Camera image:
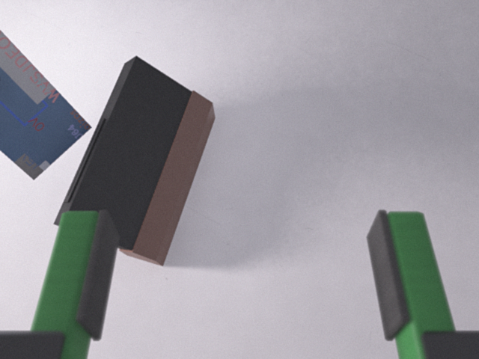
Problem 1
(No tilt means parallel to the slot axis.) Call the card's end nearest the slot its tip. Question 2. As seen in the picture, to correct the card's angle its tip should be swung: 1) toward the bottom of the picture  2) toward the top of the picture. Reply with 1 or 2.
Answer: 2
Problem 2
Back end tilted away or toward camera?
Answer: toward
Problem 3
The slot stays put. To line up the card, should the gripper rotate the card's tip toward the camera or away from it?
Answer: Rotate the tip 6.1° toward the camera.
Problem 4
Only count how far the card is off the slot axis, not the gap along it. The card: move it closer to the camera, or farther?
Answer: Closer
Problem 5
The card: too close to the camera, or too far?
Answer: Too far
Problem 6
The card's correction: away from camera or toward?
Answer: Toward the camera.
